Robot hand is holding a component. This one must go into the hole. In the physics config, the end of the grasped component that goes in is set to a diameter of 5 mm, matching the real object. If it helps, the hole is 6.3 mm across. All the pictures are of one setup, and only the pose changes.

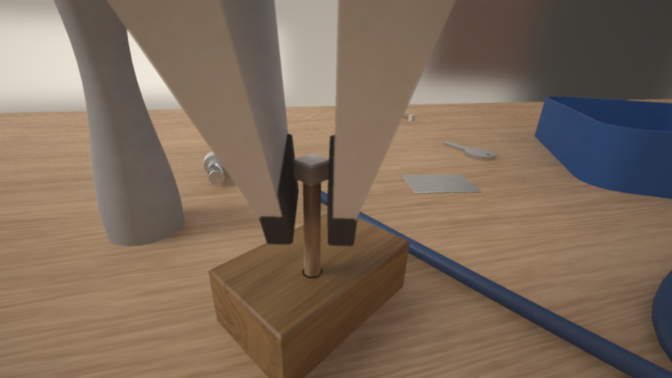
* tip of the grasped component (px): [312, 271]
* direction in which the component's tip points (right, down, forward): [-0.03, 0.91, 0.41]

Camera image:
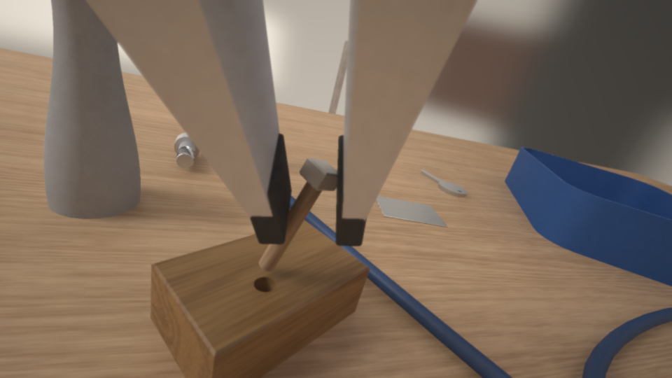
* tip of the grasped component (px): [266, 265]
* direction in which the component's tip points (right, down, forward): [-0.51, 0.80, 0.32]

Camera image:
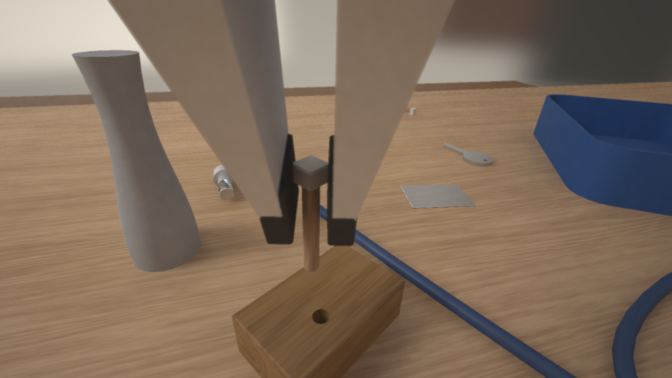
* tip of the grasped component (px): [311, 265]
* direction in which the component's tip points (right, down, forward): [-0.04, 0.85, 0.53]

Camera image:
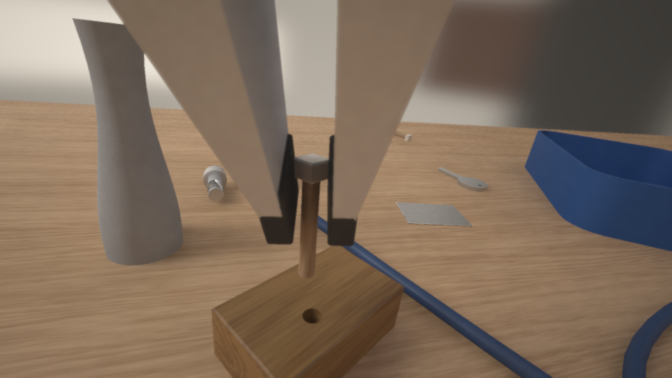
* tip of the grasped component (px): [306, 273]
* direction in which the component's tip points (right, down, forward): [-0.08, 0.93, 0.36]
